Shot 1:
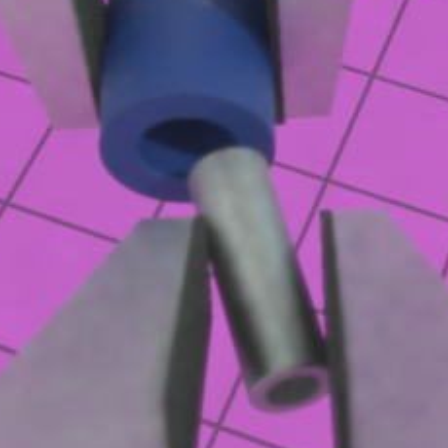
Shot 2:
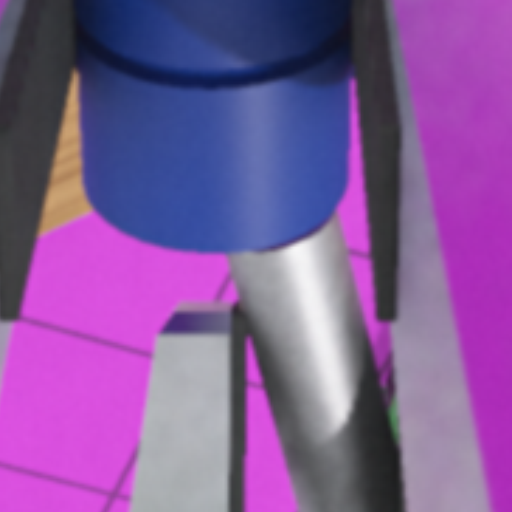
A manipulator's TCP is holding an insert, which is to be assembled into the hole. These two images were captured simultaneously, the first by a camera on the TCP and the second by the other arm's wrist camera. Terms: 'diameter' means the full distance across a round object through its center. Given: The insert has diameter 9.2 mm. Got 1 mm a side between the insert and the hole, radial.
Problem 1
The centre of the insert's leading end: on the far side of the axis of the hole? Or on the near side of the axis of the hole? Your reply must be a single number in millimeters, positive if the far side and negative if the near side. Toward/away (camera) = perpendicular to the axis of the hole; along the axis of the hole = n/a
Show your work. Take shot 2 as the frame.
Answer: Shot 2: tip at [276, 214], hole at [216, 171]
Shot 1: tip at [227, 175], hole at [187, 151]
Let g be the gap along the axis, d the offset away from shot 2's camera, and s the offset to the right in shot 2
s ≈ 4.6 mm
In shot 2 it looks 3.2 mm out along the axis: 0.82 g - 0.57 d + 0.01 s = 3.2
In shot 1 it looks 2.6 mm out along the axis: 0.78 g + 0.62 d - 0.05 s = 2.6
Solving: g = 3.7 mm, d = -0.1 mm
So: -0.1
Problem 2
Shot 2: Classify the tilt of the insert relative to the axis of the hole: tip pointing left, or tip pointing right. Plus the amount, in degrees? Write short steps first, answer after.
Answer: Tip at [276, 214]
20 mm back along its center line: [331, 418]
If it were straight, that would be at [276, 421]
The difference has a component of 54.9 px right
At about 12.47 px/mm, that's 54.9 / 12.47 = 4.4 mm
Its tail end leans asin(4.4 / 20) = 13° that way, so its tip points left
So: 13° left
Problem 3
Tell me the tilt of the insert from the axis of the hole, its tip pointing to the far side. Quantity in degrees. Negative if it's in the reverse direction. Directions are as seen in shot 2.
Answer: 1
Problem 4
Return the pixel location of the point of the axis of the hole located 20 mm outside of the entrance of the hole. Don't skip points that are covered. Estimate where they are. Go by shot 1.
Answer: [186, 300]
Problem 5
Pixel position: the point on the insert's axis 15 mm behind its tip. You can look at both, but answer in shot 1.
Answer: [260, 282]
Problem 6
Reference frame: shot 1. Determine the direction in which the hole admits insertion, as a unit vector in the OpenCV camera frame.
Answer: [-0.05, -0.81, 0.58]
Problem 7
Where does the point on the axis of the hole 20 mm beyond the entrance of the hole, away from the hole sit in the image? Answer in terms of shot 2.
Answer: [219, 383]
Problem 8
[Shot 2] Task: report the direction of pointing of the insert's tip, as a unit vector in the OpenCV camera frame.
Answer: [-0.22, -0.89, -0.39]
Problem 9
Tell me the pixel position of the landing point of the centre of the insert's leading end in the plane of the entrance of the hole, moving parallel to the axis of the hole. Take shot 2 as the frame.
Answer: [277, 172]
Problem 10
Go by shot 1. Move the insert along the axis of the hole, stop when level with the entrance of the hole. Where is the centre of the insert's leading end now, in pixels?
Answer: [227, 149]
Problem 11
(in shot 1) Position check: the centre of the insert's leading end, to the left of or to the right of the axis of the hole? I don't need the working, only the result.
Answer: Right
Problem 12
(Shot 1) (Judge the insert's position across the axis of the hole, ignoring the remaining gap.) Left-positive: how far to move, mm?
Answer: 4.5 mm
